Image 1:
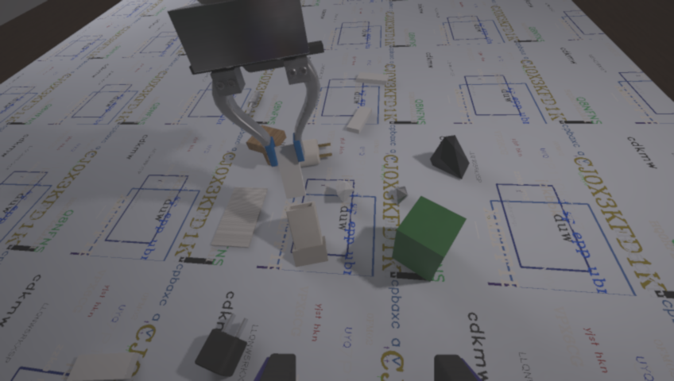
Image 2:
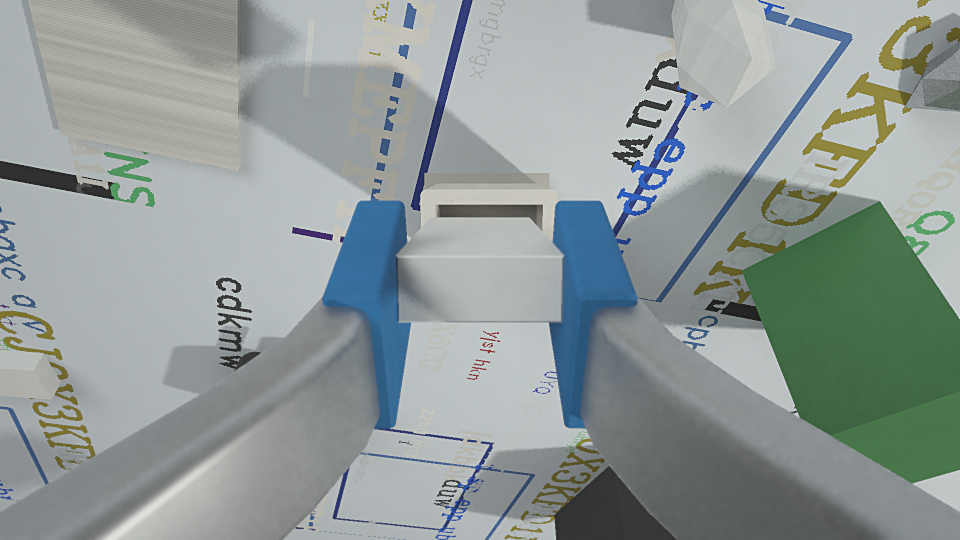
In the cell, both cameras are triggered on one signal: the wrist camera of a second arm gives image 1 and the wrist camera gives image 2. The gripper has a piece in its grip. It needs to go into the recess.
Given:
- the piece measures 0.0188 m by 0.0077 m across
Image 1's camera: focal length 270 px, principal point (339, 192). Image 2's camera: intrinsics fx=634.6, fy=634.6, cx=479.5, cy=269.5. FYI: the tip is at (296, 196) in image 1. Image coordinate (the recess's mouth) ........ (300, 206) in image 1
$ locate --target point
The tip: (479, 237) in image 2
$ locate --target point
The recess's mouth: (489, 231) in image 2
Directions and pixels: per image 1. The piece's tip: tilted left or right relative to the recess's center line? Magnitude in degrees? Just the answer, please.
0.0°
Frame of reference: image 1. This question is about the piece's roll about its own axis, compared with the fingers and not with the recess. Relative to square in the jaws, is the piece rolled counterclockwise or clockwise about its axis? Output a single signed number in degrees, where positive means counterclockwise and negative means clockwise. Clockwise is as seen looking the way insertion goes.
0.0
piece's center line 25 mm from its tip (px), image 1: (290, 171)
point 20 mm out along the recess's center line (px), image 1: (296, 187)
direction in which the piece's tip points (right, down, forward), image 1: [0.17, 0.94, 0.29]
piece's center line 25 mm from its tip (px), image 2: (479, 256)
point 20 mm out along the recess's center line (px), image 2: (490, 243)
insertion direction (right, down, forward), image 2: [0.00, -0.17, 0.99]
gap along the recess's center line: 11.0 mm
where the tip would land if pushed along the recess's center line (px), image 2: (479, 231)
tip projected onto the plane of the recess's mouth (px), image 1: (298, 206)
